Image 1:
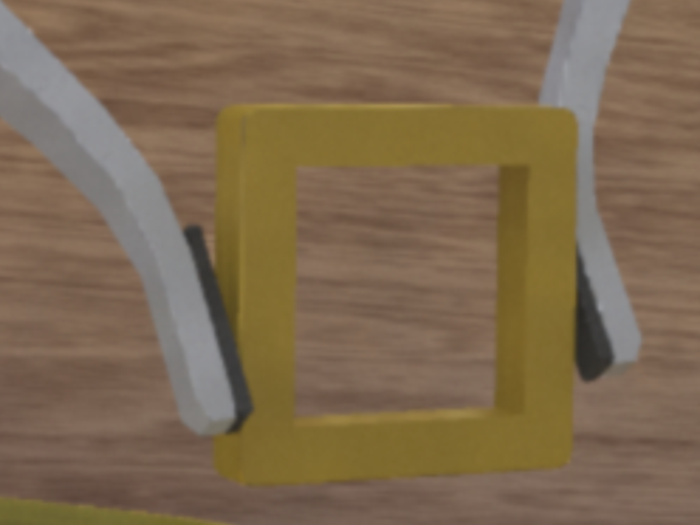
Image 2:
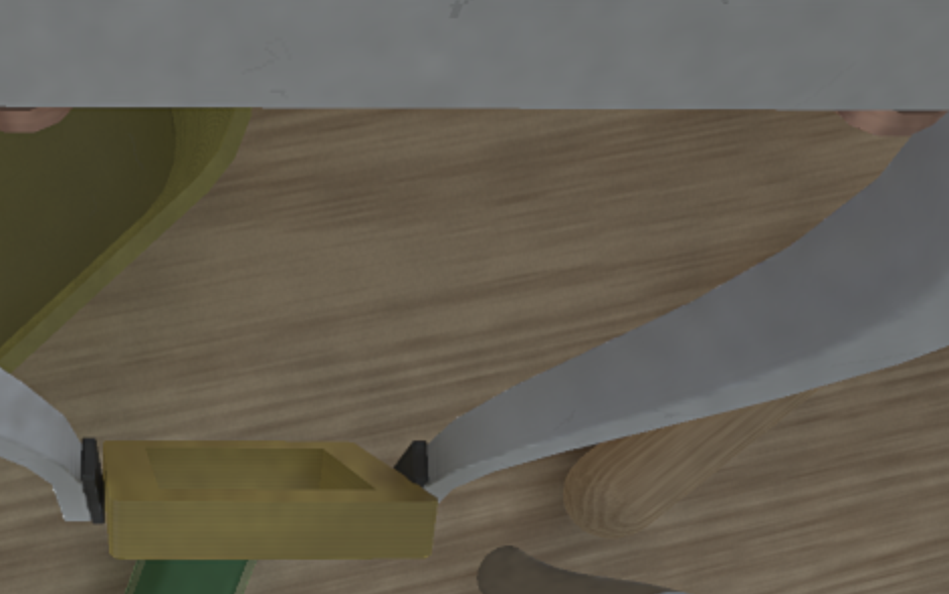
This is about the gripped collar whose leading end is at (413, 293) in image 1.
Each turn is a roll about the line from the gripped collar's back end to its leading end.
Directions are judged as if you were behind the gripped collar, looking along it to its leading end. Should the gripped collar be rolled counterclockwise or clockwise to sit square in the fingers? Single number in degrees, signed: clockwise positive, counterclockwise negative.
5
